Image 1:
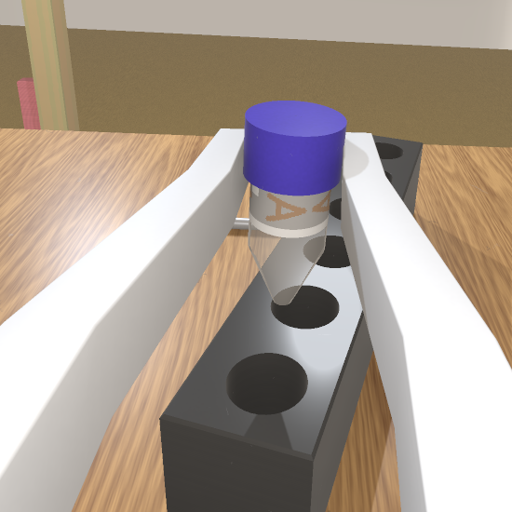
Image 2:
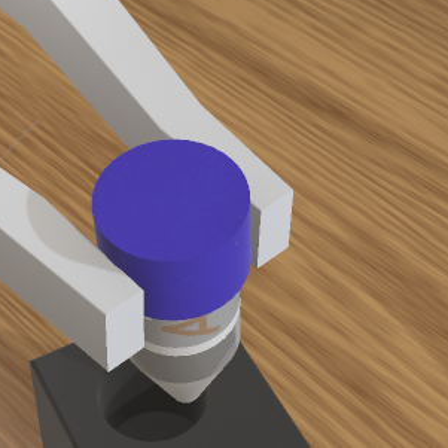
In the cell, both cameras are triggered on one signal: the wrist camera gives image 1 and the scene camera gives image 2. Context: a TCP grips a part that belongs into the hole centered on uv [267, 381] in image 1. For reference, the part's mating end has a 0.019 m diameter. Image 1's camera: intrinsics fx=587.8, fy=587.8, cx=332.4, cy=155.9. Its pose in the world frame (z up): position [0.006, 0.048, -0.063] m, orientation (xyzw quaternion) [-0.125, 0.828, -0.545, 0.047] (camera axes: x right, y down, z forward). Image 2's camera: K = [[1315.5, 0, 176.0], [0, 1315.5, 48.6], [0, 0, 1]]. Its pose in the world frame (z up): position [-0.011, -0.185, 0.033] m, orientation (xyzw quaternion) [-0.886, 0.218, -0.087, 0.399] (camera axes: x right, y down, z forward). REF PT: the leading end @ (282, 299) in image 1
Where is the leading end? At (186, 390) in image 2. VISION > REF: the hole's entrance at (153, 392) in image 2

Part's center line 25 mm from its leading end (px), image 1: (288, 215)
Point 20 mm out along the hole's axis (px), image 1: (268, 317)
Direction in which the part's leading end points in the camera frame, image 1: [-0.10, 0.91, 0.40]
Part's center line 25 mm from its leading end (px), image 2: (179, 302)
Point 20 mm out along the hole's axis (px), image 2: (149, 326)
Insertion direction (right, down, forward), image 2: [0.02, 0.75, 0.67]
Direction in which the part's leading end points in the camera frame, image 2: [0.05, 0.73, 0.68]
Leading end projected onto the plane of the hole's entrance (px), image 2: (187, 442)
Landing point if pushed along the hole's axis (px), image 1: (280, 348)

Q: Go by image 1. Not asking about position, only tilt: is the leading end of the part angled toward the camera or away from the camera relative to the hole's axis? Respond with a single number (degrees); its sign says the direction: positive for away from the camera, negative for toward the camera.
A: 0

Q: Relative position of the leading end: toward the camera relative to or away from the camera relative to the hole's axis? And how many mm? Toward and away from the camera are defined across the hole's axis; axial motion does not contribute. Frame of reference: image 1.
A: 11.8 mm away

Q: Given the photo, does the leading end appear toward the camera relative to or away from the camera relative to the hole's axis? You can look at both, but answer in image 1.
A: Away

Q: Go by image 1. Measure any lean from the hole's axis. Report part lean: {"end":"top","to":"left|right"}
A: {"end":"top","to":"right"}

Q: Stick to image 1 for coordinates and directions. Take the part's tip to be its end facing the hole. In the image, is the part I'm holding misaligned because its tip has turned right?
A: No

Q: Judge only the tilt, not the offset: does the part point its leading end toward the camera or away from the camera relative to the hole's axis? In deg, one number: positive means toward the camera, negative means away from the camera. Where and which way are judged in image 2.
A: -1
